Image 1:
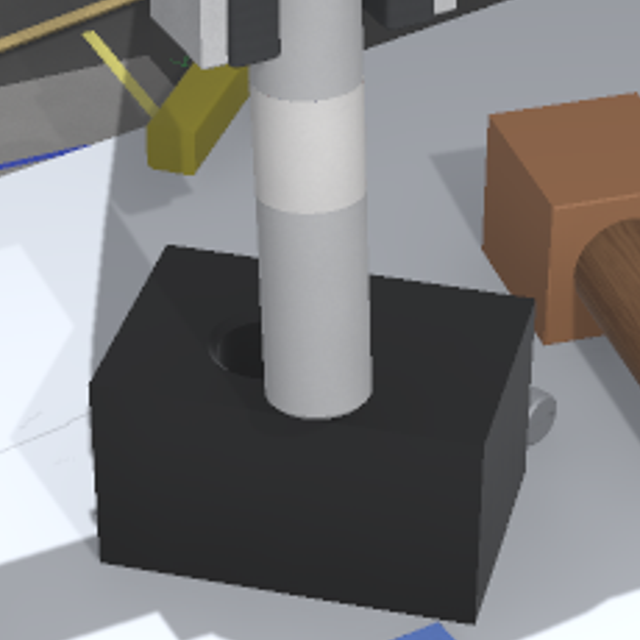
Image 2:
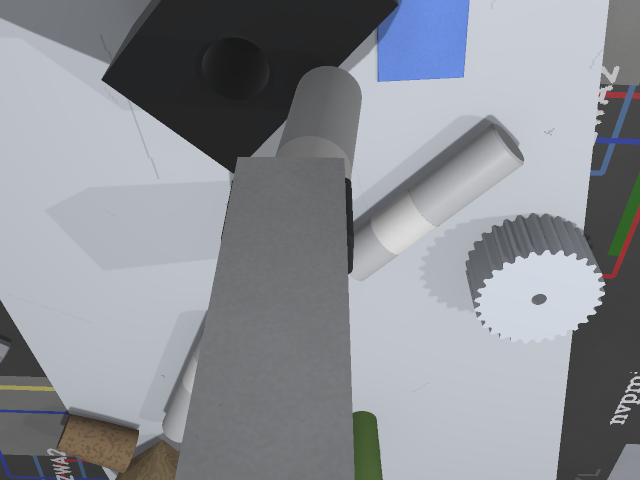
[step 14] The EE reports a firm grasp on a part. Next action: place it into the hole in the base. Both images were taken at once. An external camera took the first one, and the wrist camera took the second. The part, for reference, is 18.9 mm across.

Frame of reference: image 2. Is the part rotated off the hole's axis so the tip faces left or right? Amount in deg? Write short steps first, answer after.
Tip at [329, 95]
30 mm back along its center line: [317, 149]
If it were straight, that would be at [329, 150]
The difference has a component of 12.0 px left
At about 3.97 px/mm, that's 12.0 / 3.97 = 3.0 mm
Its rear end leans asin(3.0 / 30) = 6° that way, so its tip points right
Answer: 6 degrees right
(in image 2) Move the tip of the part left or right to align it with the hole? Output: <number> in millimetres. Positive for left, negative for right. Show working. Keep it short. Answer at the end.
Tip at [329, 95], hole at [235, 72]
Gap along the axis ≈ 7.0 mm
Pushed straight in, it lands at [329, 84]
Its miss has a component of 94.8 px right
Scale that way ≈ 3.44 px/mm
Offset = 94.8 / 3.44 = 27.6 mm
Answer: 27.6
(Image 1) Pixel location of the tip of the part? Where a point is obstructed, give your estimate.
[318, 394]
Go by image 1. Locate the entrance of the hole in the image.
[268, 343]
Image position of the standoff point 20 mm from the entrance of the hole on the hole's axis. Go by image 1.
[267, 252]
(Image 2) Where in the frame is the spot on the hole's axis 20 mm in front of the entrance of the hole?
[227, 104]
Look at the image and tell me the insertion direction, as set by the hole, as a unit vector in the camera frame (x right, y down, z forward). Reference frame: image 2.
[0.01, -0.63, 0.78]
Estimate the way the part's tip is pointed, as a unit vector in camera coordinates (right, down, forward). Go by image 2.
[0.11, -0.61, 0.78]
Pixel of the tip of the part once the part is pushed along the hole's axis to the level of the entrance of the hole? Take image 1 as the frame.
[318, 426]
